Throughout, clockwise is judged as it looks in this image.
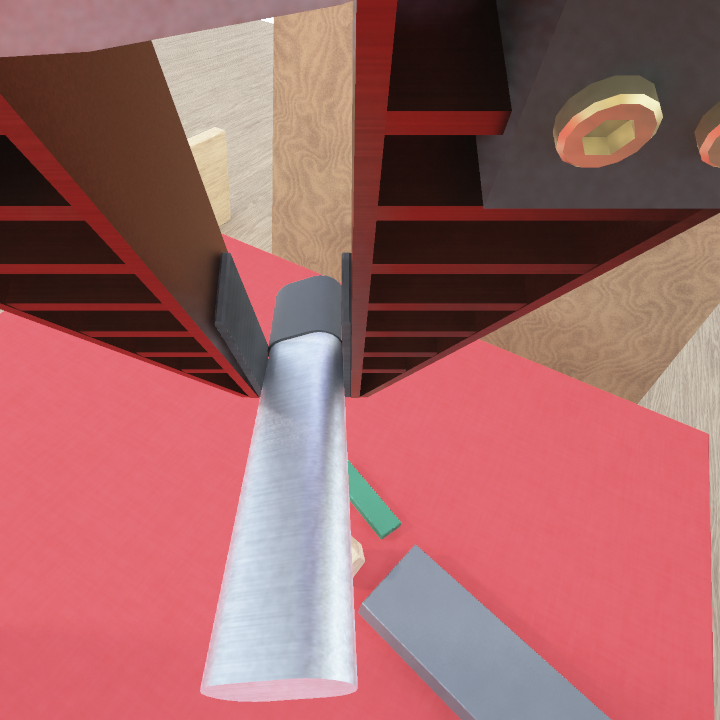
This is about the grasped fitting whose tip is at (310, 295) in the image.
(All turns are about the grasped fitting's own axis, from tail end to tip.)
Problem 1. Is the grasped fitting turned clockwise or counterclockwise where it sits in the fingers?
Counterclockwise
